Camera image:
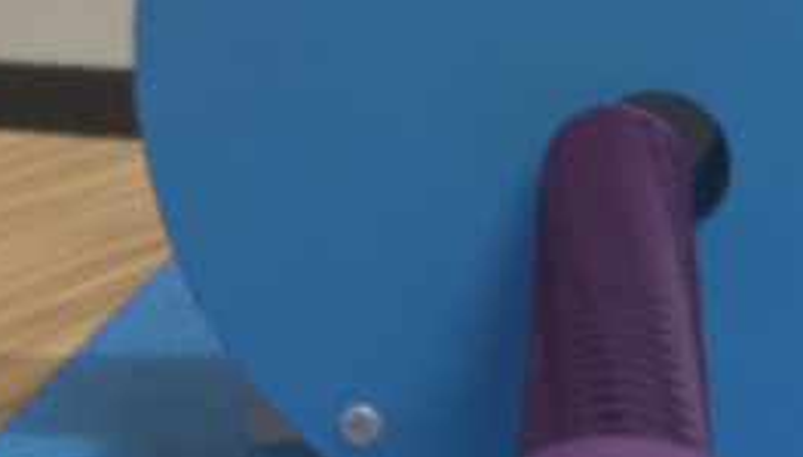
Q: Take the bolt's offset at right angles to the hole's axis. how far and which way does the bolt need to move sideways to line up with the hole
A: 5 mm right
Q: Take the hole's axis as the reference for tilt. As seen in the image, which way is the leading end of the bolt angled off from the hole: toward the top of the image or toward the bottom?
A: top
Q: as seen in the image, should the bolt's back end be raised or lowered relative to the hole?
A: it should be raised.
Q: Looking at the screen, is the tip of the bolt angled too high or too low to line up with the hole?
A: Too high
